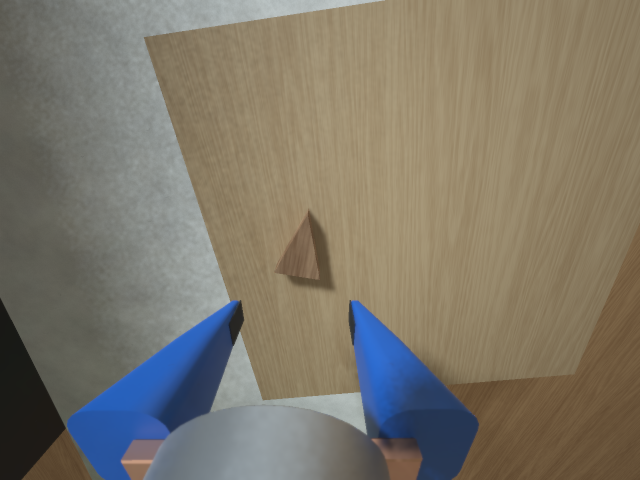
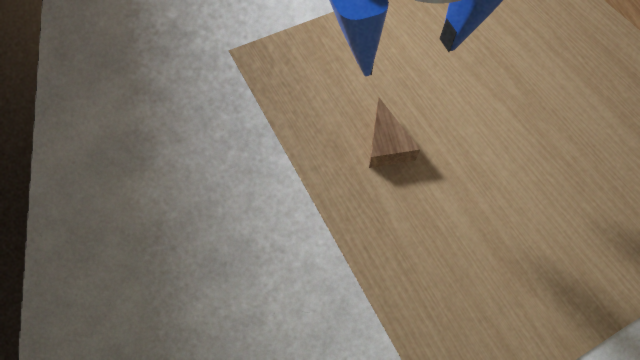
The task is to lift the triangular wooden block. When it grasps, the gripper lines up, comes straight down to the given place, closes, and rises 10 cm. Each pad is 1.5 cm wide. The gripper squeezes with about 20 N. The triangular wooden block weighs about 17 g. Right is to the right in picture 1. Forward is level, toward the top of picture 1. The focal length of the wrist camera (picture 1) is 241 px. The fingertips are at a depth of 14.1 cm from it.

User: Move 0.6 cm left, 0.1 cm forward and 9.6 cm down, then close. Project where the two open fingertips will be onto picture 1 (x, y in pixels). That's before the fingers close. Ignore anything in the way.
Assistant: [265, 242] and [330, 242]

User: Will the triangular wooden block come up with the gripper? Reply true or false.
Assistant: true

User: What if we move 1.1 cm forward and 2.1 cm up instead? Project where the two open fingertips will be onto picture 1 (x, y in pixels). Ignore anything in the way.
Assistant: [227, 320] and [354, 319]

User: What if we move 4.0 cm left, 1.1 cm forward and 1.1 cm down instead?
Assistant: [180, 284] and [282, 284]

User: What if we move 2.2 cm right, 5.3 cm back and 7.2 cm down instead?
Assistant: [295, 305] and [361, 304]

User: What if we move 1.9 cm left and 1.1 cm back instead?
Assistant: [213, 325] and [315, 325]

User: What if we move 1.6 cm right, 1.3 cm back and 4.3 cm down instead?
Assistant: [281, 286] and [361, 286]

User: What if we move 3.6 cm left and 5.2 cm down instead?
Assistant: [216, 266] and [295, 265]

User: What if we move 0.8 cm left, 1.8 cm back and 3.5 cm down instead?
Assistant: [249, 297] and [331, 297]

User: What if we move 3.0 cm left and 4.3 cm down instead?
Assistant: [218, 272] and [302, 272]
